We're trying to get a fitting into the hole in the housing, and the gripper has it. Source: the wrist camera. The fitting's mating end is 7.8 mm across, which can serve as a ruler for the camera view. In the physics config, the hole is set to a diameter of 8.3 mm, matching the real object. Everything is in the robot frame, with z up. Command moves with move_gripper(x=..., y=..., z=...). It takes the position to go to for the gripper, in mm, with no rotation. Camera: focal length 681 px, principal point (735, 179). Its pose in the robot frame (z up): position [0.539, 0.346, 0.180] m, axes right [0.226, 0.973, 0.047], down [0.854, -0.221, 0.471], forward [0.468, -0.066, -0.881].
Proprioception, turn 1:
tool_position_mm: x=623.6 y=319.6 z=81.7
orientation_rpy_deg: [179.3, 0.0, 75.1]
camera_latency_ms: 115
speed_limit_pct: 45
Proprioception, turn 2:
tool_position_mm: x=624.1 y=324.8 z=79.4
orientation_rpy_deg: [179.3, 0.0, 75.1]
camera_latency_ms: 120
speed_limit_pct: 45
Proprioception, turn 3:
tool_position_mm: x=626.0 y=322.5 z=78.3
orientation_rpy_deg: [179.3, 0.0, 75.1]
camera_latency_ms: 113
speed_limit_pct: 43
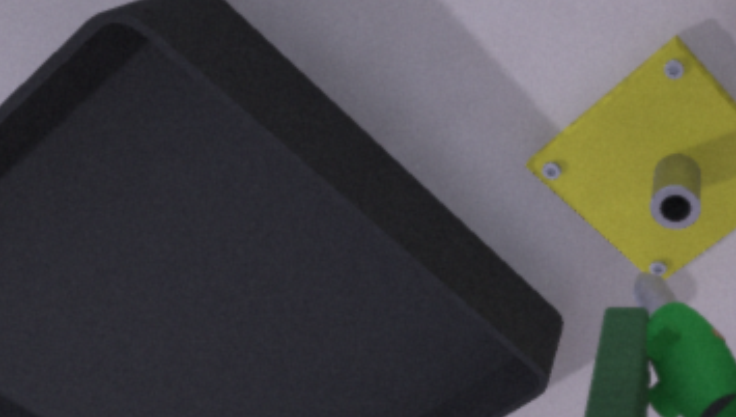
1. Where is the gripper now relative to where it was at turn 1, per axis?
x=2.4 y=2.9 z=-3.4
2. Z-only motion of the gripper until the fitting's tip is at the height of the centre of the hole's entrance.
move_gripper(x=626.0, y=322.5, z=47.8)
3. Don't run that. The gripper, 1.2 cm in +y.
move_gripper(x=626.0, y=334.5, z=78.3)
